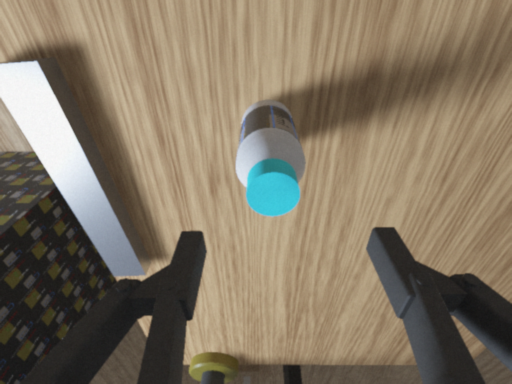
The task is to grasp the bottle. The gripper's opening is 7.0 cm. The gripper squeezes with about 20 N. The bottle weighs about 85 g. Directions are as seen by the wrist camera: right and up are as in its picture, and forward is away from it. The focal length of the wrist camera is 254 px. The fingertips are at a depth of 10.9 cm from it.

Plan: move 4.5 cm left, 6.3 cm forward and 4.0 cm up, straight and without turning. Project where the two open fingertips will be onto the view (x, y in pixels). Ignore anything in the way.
(157, 164) and (260, 161)

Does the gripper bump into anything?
Yes
